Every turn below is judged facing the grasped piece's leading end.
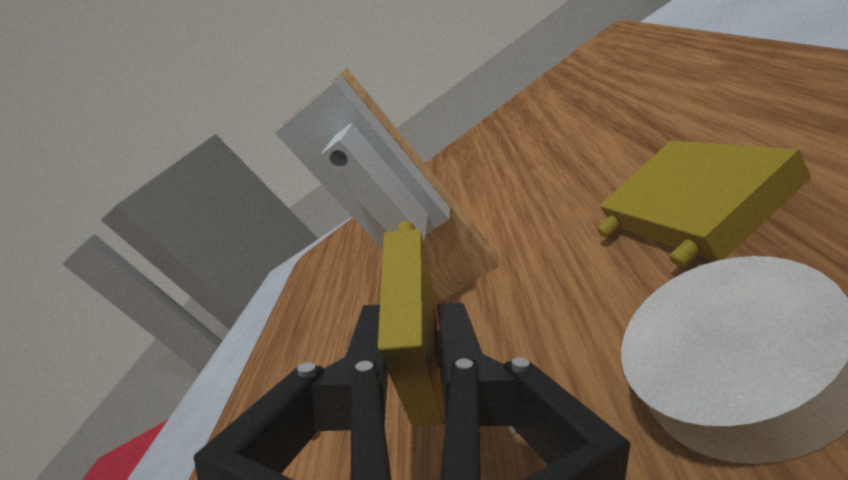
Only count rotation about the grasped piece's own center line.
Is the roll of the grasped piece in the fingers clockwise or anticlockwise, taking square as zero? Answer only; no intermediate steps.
Clockwise
